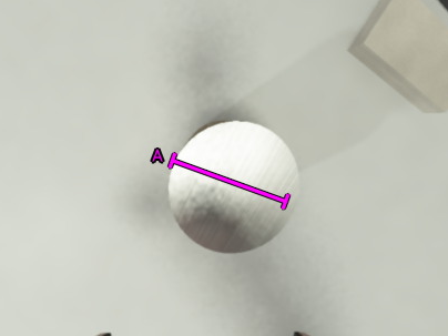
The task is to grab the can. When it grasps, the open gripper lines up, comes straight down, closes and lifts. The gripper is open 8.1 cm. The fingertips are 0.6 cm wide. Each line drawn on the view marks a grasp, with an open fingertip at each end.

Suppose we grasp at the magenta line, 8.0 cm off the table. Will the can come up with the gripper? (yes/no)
yes
